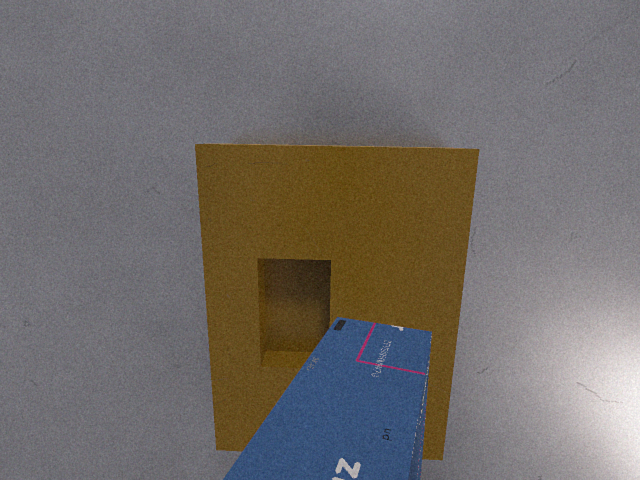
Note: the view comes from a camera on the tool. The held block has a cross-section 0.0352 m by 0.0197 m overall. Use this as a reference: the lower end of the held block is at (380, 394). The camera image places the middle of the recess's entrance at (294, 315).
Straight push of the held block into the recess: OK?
No. Tilt the held block's rear end 17° to the right, pivoting on its leading end. Shift the held block 23.7 mm to the left and 1.5 mm further from the camera. Then guide it straight in.

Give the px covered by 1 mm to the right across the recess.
3.1

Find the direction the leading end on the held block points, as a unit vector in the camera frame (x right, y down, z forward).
[0.33, -0.25, 0.91]

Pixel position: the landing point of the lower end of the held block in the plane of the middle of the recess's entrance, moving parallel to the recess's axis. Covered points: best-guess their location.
(367, 315)
